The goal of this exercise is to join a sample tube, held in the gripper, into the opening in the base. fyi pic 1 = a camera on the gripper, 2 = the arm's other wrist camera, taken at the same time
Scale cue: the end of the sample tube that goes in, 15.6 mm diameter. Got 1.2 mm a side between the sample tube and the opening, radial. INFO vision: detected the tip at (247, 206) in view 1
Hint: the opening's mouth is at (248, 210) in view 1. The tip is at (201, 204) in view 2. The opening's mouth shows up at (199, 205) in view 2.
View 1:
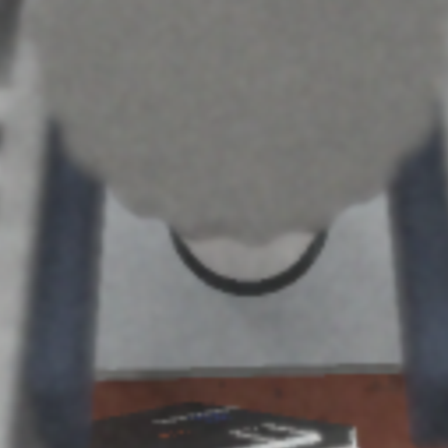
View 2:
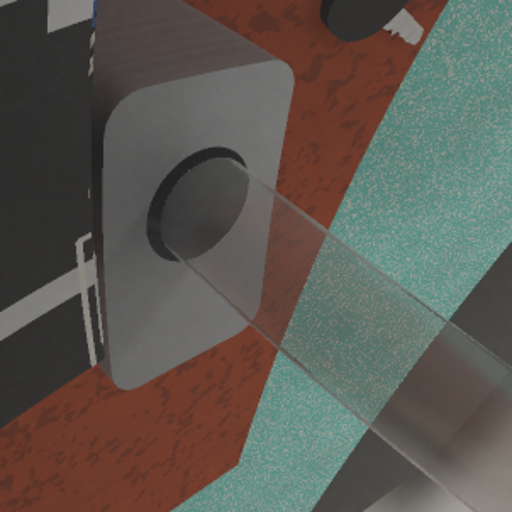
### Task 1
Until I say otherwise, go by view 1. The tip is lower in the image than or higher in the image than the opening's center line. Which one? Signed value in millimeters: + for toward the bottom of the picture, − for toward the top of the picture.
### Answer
0
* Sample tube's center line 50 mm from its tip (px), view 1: (246, 150)
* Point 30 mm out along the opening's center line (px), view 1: (248, 182)
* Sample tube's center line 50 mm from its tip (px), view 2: (451, 407)
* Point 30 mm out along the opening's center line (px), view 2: (330, 315)
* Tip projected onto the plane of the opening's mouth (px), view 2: (201, 204)
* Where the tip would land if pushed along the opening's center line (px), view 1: (247, 206)
